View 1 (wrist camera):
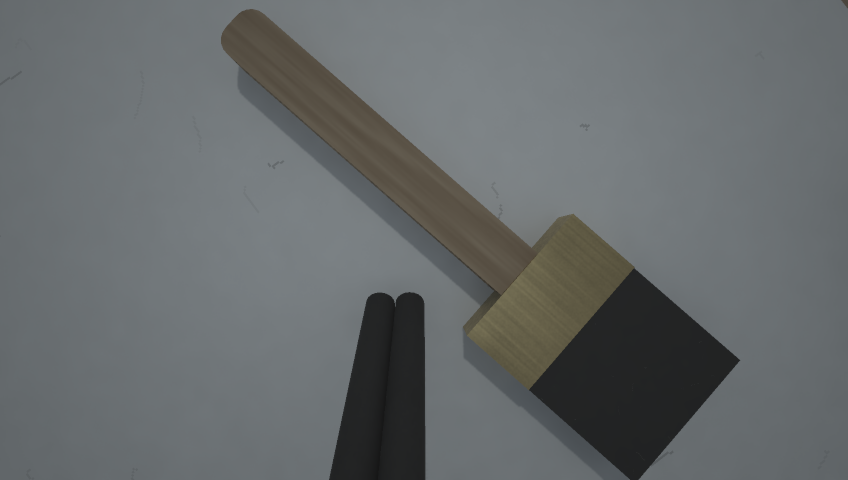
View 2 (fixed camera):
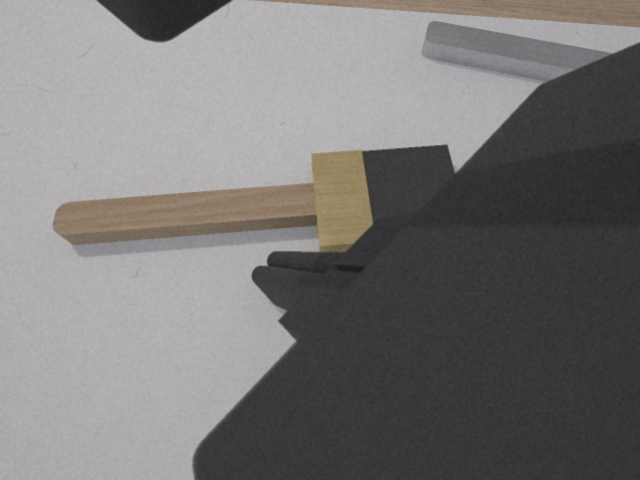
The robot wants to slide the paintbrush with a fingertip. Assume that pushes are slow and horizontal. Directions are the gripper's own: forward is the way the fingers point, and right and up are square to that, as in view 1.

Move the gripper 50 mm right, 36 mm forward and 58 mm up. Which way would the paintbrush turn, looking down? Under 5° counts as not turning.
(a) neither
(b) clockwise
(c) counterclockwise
b

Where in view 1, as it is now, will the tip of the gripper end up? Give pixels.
(539, 113)

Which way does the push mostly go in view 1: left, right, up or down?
up

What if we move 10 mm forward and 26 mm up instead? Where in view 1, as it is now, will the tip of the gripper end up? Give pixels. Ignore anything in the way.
(394, 233)
